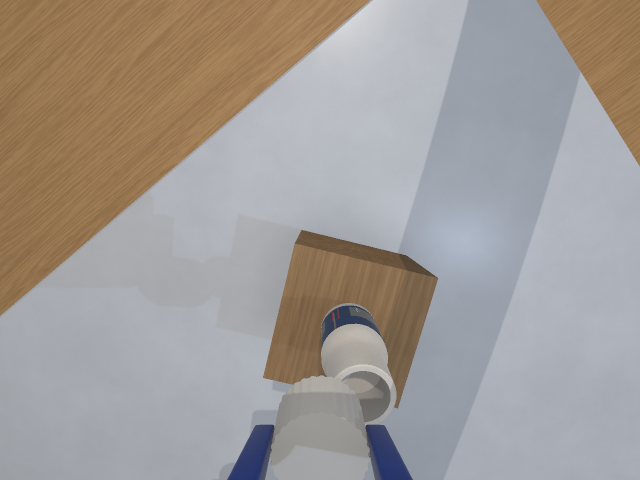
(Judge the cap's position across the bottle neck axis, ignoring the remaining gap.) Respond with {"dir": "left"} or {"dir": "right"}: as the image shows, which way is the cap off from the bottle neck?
{"dir": "left"}
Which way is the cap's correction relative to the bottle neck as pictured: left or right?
Right
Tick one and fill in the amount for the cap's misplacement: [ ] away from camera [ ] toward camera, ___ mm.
Away from camera, 3.0 mm
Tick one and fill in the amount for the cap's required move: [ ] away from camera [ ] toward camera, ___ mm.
Toward camera, 3.0 mm
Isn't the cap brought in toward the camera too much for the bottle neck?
No
